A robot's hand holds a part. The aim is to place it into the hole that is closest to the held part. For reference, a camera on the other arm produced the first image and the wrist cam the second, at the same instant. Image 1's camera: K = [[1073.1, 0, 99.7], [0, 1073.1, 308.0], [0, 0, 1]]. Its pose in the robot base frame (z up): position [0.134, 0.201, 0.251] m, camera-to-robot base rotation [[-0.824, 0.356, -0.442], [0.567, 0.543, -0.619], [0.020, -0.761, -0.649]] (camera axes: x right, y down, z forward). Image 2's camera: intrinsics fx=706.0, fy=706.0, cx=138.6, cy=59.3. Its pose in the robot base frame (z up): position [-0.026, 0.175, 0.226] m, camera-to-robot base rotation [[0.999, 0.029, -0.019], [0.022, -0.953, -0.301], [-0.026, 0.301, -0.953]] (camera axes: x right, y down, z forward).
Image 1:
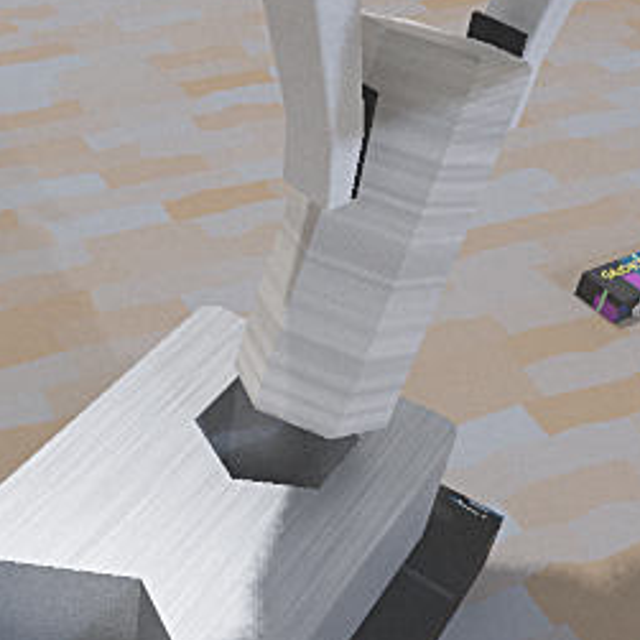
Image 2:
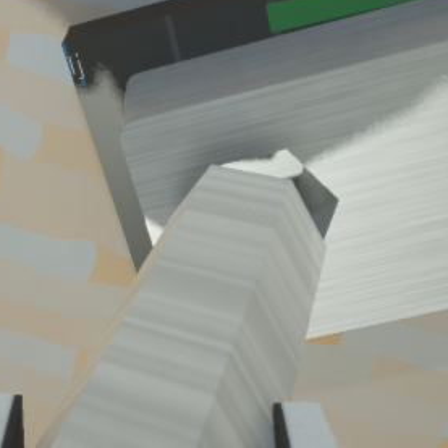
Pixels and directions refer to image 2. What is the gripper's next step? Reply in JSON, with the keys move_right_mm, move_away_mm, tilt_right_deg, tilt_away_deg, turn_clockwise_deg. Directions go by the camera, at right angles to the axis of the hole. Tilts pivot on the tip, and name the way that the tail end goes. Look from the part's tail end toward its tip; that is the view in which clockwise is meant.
{"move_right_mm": 3.9, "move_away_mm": 4.1, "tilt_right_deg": 21, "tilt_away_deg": 0, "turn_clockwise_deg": -17}
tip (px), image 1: [307, 399]
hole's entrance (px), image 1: [276, 429]
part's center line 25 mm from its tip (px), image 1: [343, 299]
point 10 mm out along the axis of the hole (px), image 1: [282, 398]
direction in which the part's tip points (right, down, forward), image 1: [-0.24, 0.89, 0.39]
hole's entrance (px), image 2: [263, 217]
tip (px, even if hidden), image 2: [248, 226]
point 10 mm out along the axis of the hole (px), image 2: [269, 239]
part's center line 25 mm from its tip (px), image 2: [219, 297]
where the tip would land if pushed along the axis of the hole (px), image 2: [243, 206]
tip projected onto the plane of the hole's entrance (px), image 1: [301, 428]
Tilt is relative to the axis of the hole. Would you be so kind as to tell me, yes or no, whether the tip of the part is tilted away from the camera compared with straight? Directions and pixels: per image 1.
No
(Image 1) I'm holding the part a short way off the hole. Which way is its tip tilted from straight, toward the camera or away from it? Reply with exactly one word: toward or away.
toward
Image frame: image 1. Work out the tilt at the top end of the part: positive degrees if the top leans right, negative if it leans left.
+8°
